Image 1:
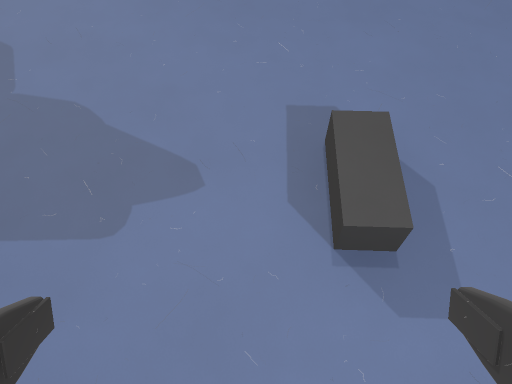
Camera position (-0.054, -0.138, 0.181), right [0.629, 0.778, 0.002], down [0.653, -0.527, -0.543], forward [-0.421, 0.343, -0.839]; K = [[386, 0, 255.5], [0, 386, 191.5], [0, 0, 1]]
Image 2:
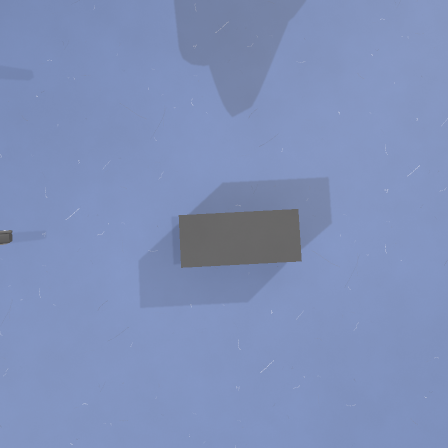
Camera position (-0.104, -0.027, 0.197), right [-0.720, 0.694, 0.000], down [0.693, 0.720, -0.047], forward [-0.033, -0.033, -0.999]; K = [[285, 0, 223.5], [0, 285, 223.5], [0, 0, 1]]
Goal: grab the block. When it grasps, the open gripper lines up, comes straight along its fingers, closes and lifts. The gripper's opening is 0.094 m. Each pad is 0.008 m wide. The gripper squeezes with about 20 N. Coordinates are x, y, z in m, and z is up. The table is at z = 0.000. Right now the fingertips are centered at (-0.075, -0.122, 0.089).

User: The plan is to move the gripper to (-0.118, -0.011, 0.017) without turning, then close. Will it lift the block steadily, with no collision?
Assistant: Yes
